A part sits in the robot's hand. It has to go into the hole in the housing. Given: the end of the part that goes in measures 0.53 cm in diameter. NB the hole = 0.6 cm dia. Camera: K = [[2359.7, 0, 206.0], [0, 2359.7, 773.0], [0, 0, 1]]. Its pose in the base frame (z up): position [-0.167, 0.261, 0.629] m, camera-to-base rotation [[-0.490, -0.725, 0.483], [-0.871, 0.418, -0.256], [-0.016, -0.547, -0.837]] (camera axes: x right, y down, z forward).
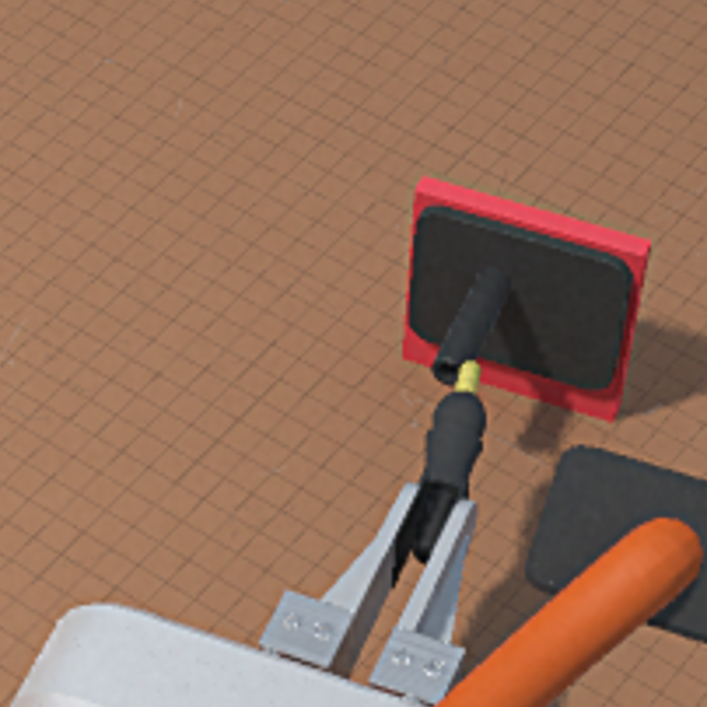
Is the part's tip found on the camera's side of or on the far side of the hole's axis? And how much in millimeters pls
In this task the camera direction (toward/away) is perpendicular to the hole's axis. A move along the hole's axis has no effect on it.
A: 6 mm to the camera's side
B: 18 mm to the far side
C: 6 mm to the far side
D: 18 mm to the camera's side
A

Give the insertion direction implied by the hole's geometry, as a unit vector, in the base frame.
[0.60, -0.80, 0.00]

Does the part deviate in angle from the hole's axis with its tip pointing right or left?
Left

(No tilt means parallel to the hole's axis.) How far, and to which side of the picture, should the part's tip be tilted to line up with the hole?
10° to the right

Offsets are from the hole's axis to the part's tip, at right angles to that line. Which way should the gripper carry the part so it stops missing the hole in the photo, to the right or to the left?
It should carry it to the left.

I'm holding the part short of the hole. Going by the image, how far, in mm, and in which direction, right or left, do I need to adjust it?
5 mm, left

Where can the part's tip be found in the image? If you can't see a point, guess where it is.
(471, 368)

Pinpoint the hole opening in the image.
(448, 373)

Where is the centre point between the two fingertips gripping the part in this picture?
(444, 504)

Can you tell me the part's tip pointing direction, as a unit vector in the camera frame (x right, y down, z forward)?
[0.23, -0.83, 0.50]

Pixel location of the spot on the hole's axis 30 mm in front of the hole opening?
(406, 456)

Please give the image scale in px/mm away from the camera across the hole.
2.6

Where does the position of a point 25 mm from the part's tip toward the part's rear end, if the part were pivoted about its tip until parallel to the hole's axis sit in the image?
(437, 437)

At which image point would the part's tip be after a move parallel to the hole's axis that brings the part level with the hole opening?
(472, 367)
